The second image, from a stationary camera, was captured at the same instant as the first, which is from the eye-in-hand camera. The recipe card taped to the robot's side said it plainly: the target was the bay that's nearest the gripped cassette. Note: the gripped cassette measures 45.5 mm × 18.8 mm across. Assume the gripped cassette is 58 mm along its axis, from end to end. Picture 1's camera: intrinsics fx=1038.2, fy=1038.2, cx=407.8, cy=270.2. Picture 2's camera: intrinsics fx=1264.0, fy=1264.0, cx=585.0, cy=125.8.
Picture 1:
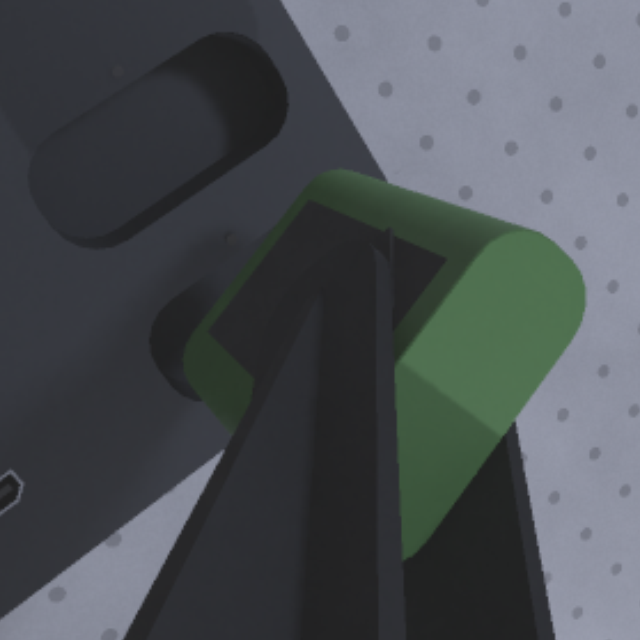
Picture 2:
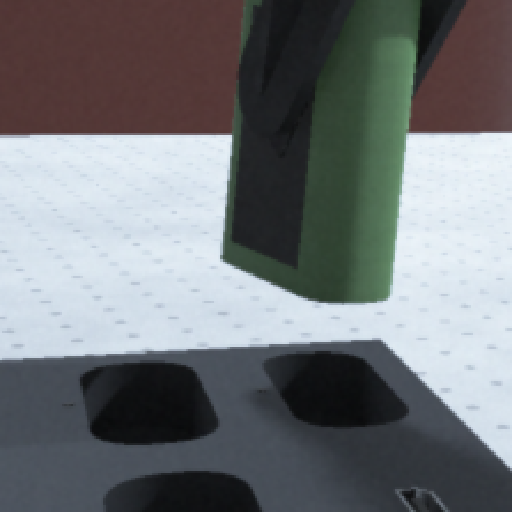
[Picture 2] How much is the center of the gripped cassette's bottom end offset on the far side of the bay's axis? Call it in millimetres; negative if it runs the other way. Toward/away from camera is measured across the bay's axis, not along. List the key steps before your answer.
Picture 2: leading end at [302, 277], bay at [332, 386]
Picture 1: leading end at [290, 290], bay at [271, 298]
Let g be the gap along the axis, d the offset away from picture 2's camera, and s the offset to the right in picture 2
s ≈ -6.9 mm
In picture 2 it looks 21.4 mm out along the axis: 0.95 g + 0.31 d = 21.4
In picture 1 it looks -3.0 mm across the axis (down is positive): -0.83 d + 0.56 s = -3.0
Solving: g = 22.9 mm, d = -1.0 mm
Answer: -1.0
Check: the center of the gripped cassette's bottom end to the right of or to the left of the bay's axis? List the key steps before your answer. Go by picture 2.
Leading end at [302, 277], bay at [332, 386]
Gap along the axis ≈ 22.9 mm
Pushed straight in, it lands at [297, 387]
Its miss has a component of 34.6 px left
Scale that way ≈ 5.0 px/mm
Offset = 34.6 / 5.0 = 6.9 mm
Answer: left
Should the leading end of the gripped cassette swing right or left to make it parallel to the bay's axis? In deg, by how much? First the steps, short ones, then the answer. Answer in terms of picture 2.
Leading end at [302, 277]
30 mm back along its center line: [317, 129]
If it were straight, that would be at [309, 129]
The difference has a component of 7.9 px right
At about 5.13 px/mm, that's 7.9 / 5.13 = 1.5 mm
Its rear end leans asin(1.5 / 30) = 3° that way, so its leading end points left
Answer: 3° right
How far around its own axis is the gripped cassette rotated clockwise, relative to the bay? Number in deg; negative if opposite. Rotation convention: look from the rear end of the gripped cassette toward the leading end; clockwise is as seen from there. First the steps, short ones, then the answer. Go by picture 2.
Across its leading end, its midline runs from [260, 279] to [342, 274]
Matched to the bay, that would run from [255, 276] to [348, 278]
So it's rolled about 18° counterclockwise
Answer: -18
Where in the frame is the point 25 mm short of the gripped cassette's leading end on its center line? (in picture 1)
[347, 328]
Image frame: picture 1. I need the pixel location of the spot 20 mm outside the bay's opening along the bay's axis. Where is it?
[304, 320]
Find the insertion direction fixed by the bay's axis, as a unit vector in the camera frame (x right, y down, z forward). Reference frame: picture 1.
[-0.40, -0.17, 0.90]
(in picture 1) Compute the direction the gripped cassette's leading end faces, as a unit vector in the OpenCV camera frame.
[-0.43, -0.21, 0.88]
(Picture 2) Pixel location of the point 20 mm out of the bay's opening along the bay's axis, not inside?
[336, 290]
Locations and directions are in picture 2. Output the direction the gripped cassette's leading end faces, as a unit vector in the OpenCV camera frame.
[-0.11, 0.99, 0.08]
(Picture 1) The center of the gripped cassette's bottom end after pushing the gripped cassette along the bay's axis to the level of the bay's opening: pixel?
[254, 267]
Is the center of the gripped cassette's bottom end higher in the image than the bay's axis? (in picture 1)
yes
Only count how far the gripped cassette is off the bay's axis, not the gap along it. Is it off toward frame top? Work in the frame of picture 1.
Yes
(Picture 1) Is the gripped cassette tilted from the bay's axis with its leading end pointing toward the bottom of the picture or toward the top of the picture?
up
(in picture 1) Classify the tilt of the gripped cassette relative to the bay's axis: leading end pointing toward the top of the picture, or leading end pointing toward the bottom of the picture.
up
